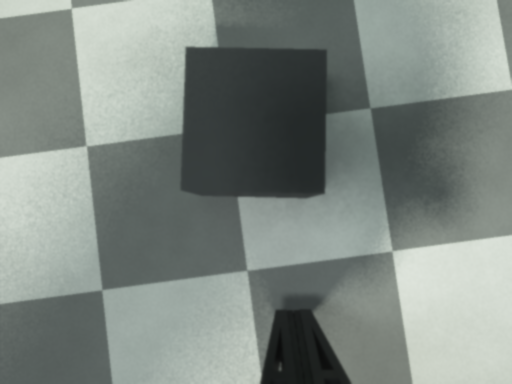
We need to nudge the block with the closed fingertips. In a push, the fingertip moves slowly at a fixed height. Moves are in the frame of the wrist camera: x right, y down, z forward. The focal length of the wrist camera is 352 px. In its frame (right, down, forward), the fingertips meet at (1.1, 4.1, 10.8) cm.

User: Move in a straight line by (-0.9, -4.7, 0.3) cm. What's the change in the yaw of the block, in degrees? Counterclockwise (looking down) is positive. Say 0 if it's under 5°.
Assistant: 0

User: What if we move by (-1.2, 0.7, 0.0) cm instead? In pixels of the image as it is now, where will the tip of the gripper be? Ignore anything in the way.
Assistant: (252, 349)

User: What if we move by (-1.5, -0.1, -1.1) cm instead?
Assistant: (244, 335)

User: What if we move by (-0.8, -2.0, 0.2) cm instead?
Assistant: (267, 260)

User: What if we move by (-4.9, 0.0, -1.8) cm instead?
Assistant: (111, 351)
